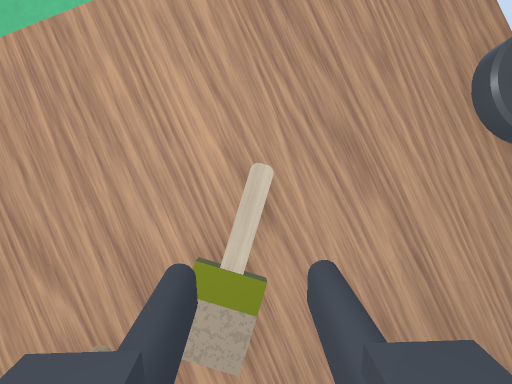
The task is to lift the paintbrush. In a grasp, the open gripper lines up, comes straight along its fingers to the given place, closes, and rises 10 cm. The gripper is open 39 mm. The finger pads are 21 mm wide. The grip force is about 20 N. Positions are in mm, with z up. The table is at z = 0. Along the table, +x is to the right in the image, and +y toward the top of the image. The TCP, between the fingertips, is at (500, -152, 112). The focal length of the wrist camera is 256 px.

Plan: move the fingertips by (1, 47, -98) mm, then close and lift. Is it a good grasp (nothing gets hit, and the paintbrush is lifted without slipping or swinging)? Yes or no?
No

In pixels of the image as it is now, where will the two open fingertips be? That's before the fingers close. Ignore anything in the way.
(226, 180) and (278, 179)

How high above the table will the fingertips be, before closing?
14 mm

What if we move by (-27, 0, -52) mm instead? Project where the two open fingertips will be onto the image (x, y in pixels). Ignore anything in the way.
(168, 257) and (238, 255)
